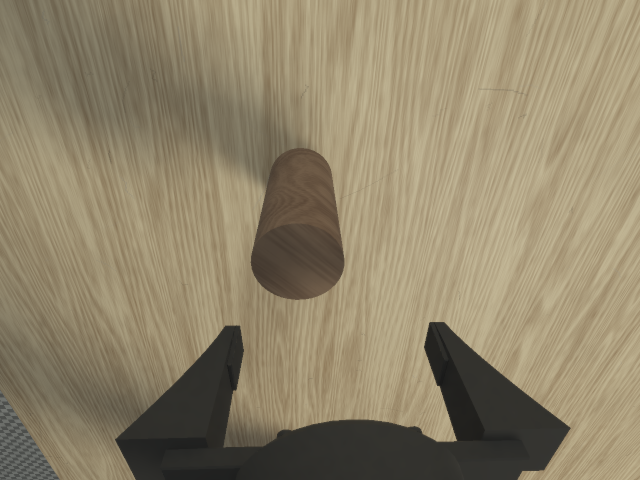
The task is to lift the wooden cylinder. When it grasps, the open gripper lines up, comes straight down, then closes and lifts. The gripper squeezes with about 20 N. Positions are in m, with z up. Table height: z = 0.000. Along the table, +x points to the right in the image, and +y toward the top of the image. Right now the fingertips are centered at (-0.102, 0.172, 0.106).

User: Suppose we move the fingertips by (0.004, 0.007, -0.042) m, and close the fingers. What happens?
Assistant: A finger catches its edge, and pushes it aside.

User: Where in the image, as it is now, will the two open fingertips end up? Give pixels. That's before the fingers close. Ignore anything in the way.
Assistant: (261, 265) and (413, 263)
